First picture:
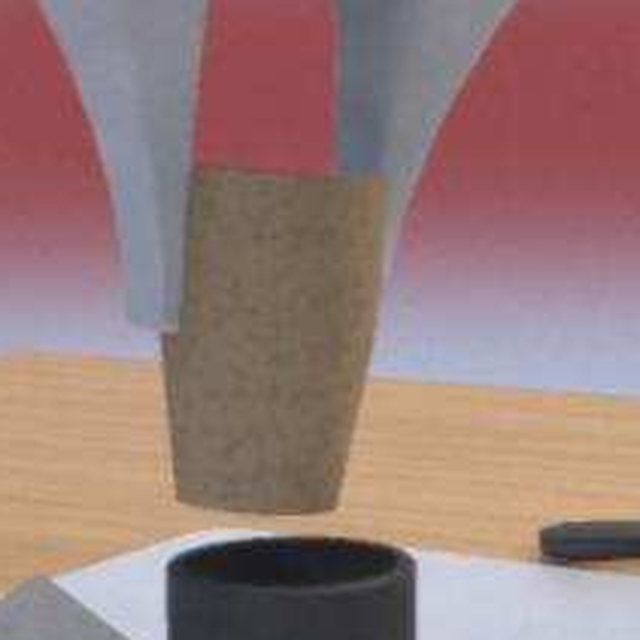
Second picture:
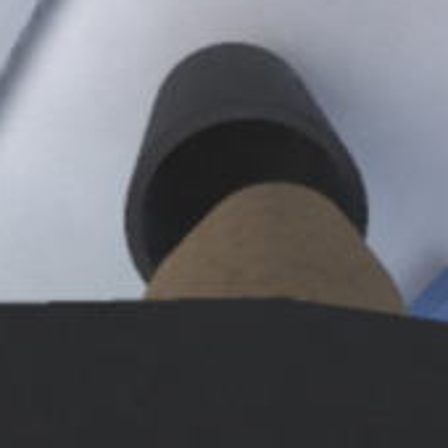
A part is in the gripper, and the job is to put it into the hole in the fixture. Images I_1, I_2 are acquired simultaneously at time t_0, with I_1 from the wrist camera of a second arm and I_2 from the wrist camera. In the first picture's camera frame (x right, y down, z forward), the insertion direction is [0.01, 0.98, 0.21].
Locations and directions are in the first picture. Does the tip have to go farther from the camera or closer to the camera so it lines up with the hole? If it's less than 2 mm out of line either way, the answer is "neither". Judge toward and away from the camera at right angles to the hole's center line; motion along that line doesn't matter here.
neither
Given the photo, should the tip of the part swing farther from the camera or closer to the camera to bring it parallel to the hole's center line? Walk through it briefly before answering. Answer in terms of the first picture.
If it were straight, the part would be seen about 78° from end-on
It's seen about 82° from end-on
Its back end leans 82 - 78 = 4° farther from the camera, so its tip points closer to the camera
Answer: Farther
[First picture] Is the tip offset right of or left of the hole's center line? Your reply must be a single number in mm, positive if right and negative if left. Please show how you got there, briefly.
Tip at (256, 503), hole at (290, 561)
Gap along the axis ≈ 7.1 mm
Pushed straight in, it lands at (257, 562)
Its miss has a component of 33.0 px left
Scale that way ≈ 8.55 px/mm
Offset = 33.0 / 8.55 = 3.9 mm
Answer: -3.9
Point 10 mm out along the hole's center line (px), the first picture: (289, 477)
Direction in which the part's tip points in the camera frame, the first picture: [-0.07, 0.99, 0.14]
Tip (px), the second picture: (277, 262)
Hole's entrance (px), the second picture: (247, 222)
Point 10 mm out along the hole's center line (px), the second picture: (252, 252)
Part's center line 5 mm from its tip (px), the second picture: (276, 280)
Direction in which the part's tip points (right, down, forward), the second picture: [0.04, -0.23, 0.97]
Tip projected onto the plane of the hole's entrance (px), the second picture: (272, 240)
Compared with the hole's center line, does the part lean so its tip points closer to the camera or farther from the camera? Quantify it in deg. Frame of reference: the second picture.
1° farther
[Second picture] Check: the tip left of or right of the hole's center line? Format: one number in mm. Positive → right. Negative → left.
+2.5
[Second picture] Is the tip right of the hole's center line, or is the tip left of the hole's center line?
Right
